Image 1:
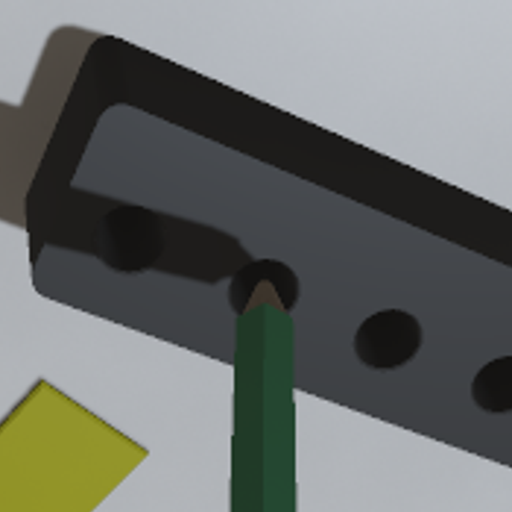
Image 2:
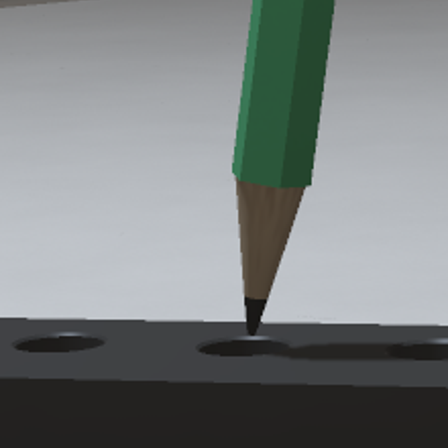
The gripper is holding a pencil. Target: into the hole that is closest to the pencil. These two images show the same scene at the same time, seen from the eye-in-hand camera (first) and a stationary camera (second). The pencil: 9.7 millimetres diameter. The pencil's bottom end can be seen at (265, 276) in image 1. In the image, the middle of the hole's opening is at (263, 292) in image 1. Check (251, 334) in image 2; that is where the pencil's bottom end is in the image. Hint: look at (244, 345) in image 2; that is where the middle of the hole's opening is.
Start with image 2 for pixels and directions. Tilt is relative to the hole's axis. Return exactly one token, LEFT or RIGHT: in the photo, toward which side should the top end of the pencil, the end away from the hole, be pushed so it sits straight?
LEFT

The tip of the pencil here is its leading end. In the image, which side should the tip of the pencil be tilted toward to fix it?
Right

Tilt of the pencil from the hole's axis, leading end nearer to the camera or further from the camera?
further

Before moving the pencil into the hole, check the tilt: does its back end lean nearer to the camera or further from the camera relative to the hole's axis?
nearer

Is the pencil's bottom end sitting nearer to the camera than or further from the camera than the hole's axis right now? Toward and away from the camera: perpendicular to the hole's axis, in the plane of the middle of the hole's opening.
nearer

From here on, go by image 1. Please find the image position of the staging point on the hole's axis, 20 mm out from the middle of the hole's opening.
(282, 363)

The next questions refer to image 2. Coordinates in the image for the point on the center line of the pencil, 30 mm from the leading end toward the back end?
(283, 83)

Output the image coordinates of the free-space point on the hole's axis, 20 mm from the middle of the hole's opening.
(237, 179)

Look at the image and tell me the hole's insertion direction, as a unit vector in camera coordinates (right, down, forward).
[0.02, 0.98, 0.20]

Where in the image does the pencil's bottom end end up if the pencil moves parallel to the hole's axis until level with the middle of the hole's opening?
(252, 352)

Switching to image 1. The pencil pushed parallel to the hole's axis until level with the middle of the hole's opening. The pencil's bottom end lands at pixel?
(263, 268)

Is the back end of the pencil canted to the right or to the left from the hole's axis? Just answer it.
left

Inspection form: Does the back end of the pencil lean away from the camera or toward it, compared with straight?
The back end leans 6.9° toward the camera.

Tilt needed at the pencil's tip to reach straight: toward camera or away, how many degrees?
Toward, 6.9°
